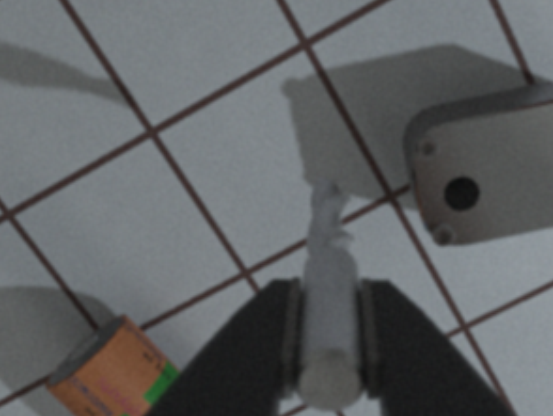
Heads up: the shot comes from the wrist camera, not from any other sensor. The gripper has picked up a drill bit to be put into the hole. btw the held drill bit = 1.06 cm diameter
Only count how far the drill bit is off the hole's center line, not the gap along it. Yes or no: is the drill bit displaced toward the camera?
Yes
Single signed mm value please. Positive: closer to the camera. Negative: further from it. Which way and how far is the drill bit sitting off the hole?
17
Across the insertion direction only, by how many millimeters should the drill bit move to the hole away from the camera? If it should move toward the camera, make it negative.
+17 mm
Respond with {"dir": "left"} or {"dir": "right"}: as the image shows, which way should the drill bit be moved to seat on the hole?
{"dir": "right"}
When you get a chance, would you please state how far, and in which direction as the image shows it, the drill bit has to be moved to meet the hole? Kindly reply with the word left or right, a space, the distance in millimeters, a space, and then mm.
right 34 mm
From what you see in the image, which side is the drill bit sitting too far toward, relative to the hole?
The left
